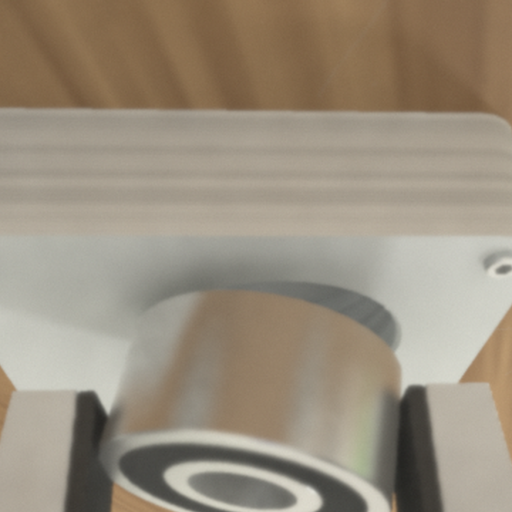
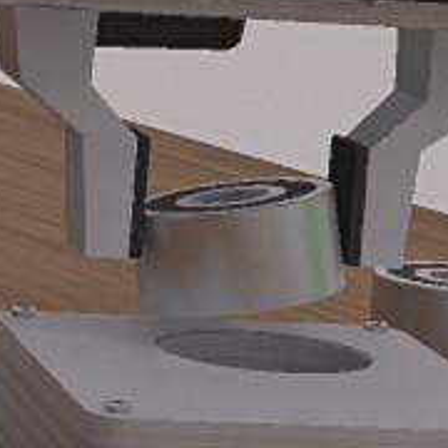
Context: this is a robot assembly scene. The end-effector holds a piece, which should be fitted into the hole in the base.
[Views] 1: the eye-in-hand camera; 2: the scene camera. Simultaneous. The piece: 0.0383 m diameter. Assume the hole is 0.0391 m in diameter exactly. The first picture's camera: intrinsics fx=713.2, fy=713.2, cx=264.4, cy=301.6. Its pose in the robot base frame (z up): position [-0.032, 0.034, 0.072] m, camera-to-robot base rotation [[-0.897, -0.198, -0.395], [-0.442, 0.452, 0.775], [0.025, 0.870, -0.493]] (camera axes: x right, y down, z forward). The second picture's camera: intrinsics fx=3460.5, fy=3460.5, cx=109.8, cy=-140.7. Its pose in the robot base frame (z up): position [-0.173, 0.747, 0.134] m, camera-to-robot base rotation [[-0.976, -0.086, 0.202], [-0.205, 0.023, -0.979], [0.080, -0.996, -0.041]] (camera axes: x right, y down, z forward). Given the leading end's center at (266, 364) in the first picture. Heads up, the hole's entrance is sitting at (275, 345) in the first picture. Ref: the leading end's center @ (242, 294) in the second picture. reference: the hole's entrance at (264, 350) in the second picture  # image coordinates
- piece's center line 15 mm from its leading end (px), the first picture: (246, 465)
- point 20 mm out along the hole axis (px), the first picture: (279, 467)
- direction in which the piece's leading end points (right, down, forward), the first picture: [0.17, -0.84, 0.52]
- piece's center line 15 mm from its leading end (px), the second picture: (232, 214)
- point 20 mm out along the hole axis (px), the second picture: (273, 242)
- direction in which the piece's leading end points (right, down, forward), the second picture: [0.12, 0.99, 0.05]
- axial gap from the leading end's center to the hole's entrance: 0.0083 m
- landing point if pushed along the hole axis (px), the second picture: (238, 339)
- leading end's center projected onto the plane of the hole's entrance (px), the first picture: (264, 314)
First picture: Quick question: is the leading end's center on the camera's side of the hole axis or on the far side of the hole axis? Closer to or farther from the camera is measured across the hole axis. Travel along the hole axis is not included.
camera's side
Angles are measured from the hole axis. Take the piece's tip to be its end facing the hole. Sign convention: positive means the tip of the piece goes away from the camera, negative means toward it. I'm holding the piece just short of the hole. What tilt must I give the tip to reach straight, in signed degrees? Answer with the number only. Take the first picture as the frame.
-2.5
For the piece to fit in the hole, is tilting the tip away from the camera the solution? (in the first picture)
No
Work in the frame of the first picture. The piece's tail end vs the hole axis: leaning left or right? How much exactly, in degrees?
left, 11.1°
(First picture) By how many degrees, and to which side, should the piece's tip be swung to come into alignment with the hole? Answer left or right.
11.1 degrees, left
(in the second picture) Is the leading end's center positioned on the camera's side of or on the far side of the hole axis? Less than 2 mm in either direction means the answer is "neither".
far side
